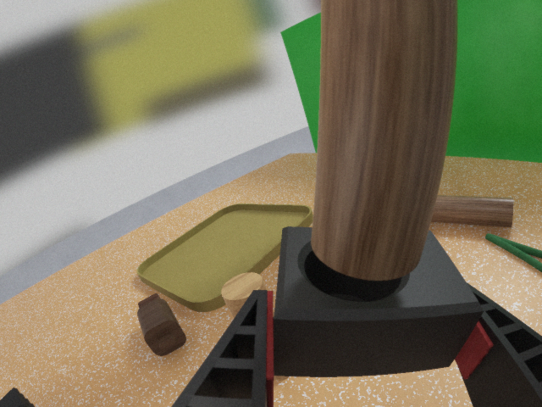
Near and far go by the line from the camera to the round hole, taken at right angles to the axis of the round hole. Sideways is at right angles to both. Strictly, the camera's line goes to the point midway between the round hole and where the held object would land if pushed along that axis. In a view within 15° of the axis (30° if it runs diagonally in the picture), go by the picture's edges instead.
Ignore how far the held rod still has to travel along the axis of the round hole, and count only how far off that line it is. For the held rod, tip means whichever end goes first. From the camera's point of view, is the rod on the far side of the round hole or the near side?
The near side
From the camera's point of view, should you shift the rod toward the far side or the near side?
The far side
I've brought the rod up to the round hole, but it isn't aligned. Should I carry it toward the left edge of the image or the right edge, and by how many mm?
The left edge, 2.3 mm
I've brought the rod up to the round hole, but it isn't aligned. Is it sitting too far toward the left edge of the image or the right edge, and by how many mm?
The right edge, 2.3 mm
